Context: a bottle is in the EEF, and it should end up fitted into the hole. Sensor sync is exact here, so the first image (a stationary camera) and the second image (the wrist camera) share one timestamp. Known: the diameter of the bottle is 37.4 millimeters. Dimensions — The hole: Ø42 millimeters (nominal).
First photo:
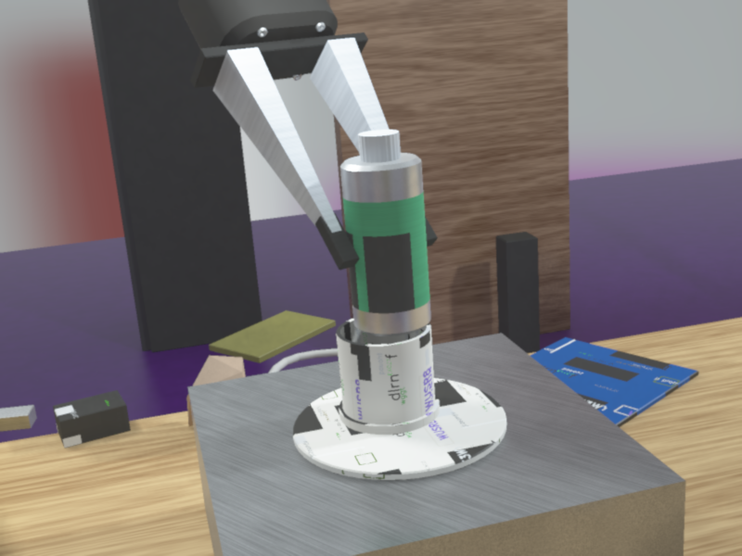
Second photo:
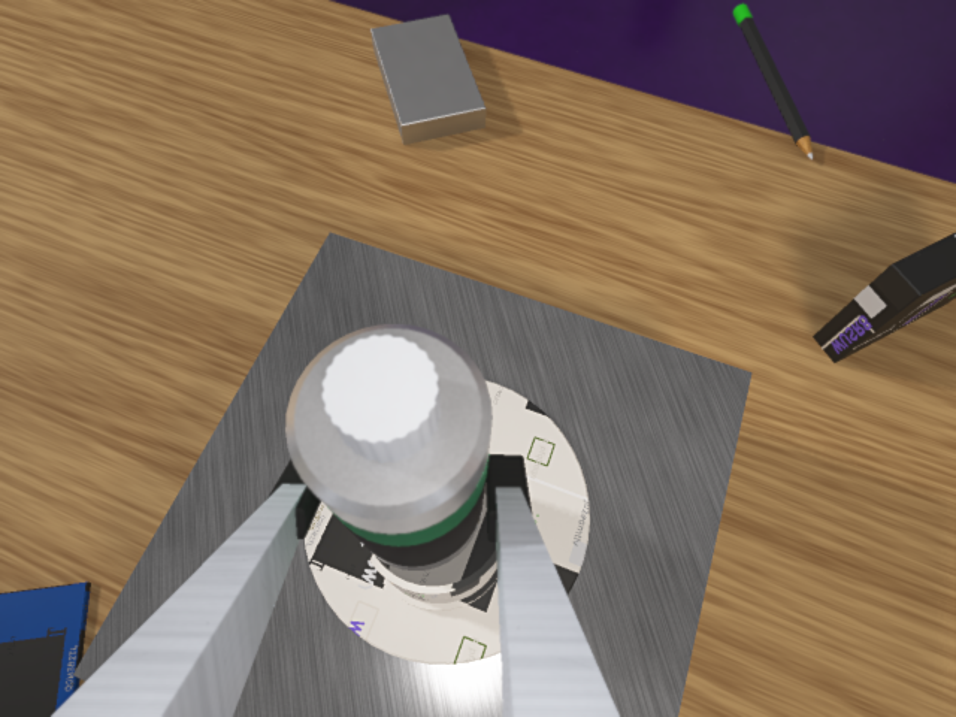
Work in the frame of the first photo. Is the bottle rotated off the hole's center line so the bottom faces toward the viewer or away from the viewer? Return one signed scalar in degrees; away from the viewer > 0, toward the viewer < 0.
0
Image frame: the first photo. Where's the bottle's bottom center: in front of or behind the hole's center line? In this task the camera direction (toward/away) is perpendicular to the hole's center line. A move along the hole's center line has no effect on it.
behind
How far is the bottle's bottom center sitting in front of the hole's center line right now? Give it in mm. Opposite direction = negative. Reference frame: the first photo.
-2
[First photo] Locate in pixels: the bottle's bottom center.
(392, 323)
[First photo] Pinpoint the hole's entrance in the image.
(383, 328)
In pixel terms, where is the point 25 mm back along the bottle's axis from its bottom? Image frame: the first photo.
(389, 274)
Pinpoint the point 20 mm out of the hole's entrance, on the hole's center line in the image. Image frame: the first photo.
(380, 289)
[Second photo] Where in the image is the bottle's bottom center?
(418, 504)
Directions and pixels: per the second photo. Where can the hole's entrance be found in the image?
(434, 510)
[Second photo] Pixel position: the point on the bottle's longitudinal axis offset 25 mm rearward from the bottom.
(412, 484)
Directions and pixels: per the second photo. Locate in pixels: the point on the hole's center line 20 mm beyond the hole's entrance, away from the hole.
(430, 495)
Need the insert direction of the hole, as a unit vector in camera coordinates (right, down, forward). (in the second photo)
[-0.01, 0.42, 0.91]
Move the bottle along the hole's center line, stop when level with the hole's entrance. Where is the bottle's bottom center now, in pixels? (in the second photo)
(418, 505)
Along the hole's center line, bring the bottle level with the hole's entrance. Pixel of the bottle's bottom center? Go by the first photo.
(392, 326)
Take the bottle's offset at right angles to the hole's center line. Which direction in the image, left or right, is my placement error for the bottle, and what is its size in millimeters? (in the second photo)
Left, 5 mm
